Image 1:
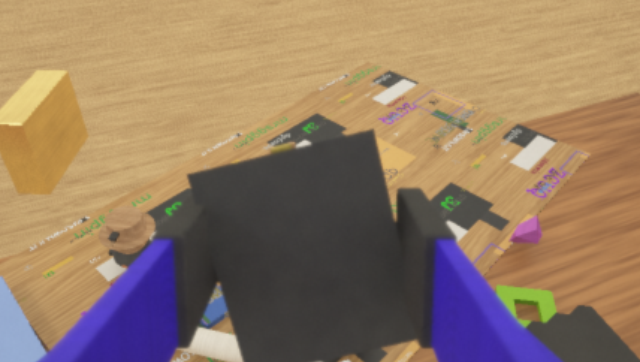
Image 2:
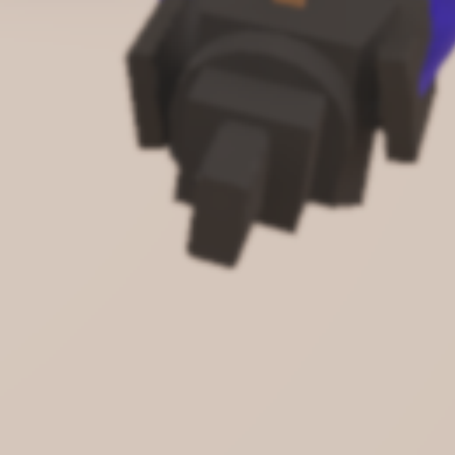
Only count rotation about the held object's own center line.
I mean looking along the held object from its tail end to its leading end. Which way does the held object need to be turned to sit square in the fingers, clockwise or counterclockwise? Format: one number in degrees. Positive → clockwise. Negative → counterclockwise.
14
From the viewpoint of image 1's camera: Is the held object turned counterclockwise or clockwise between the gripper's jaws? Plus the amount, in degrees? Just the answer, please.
counterclockwise, 14 degrees
